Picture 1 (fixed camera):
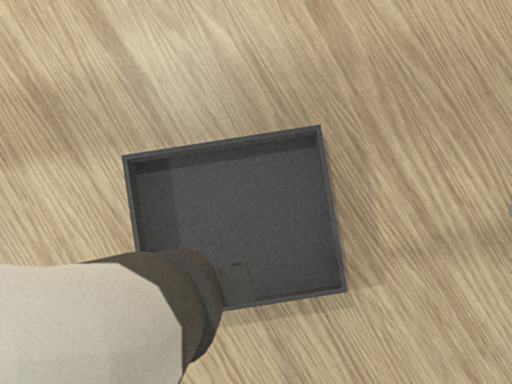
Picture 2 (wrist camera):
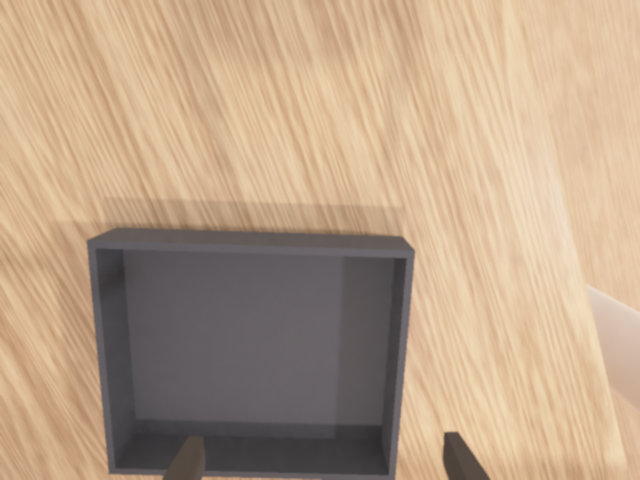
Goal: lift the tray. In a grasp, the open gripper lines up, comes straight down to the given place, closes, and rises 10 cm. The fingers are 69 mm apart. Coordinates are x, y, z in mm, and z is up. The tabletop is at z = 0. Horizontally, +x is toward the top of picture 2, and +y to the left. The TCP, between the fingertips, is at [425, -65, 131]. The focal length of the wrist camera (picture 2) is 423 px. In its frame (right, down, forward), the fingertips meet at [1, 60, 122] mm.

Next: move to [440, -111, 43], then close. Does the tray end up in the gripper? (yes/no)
no

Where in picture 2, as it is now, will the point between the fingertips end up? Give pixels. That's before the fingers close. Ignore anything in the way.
[415, 291]
